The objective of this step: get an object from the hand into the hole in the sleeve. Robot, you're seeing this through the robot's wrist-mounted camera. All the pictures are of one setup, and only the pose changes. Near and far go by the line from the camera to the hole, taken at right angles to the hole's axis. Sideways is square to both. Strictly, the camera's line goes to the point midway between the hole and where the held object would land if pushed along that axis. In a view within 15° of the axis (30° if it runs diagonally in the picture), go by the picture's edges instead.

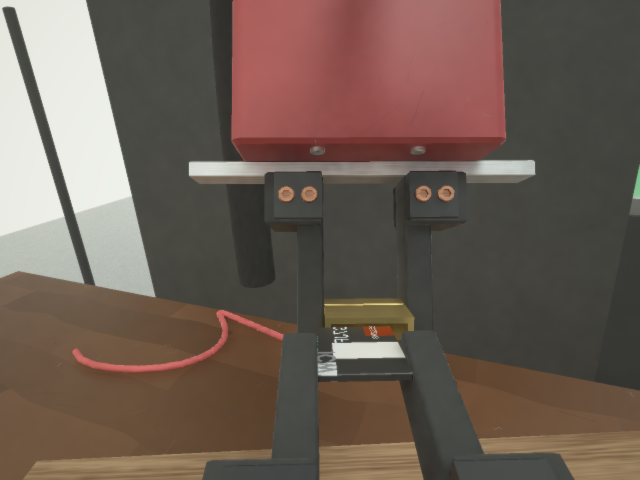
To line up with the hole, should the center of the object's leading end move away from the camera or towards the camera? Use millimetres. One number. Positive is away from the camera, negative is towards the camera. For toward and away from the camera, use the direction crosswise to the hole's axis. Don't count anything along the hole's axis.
2
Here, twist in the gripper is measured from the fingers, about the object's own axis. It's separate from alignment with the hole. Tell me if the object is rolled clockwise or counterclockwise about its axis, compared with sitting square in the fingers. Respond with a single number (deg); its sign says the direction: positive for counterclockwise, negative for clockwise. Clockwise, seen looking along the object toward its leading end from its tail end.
0
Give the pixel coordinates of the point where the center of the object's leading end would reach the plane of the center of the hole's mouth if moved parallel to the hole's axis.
(353, 328)

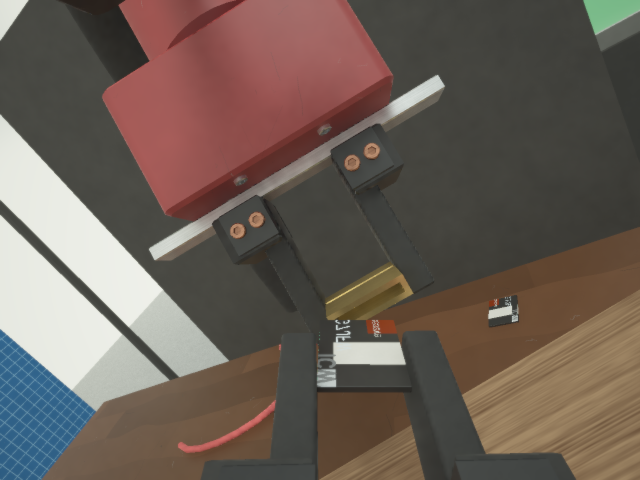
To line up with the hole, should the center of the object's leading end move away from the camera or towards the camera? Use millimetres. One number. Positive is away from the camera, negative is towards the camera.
-2
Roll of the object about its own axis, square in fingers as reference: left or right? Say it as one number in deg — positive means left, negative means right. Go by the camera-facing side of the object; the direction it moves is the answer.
0
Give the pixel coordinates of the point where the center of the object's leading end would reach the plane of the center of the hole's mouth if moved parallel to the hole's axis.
(354, 316)

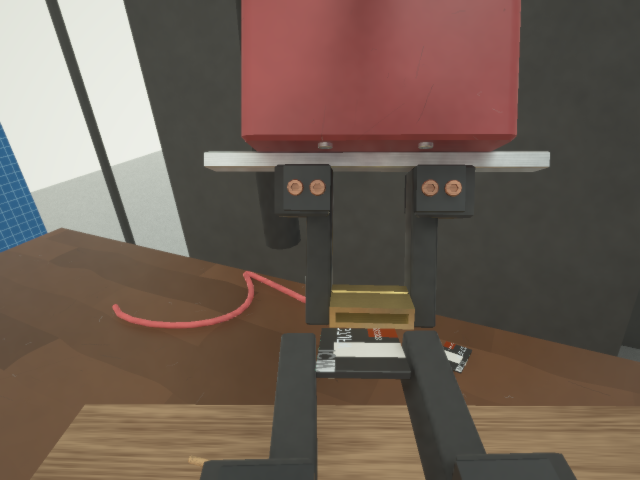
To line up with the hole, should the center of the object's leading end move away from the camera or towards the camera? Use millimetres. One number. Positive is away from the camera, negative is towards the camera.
1
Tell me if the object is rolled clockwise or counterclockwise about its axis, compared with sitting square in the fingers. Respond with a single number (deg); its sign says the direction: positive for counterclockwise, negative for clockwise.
0
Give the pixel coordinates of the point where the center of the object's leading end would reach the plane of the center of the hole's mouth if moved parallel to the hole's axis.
(357, 317)

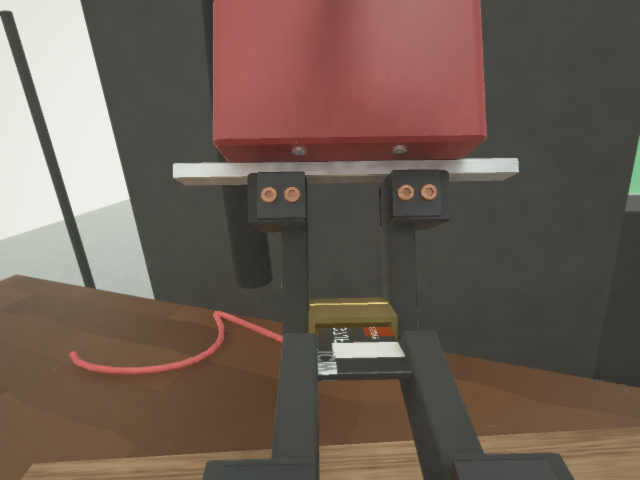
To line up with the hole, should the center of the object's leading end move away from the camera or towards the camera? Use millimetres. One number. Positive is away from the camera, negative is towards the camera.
0
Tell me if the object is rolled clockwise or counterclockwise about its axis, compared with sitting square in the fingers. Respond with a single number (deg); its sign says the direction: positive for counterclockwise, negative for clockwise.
0
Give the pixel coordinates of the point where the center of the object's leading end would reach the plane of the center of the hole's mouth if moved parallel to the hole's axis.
(353, 328)

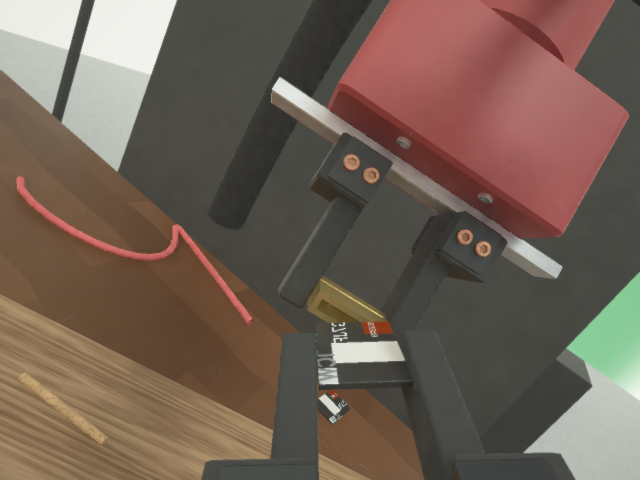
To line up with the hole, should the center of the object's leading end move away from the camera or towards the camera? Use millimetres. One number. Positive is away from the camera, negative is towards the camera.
0
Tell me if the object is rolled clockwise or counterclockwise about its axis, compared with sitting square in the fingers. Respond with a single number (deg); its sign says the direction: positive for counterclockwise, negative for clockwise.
0
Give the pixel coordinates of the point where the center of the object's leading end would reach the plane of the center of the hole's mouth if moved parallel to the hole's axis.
(351, 323)
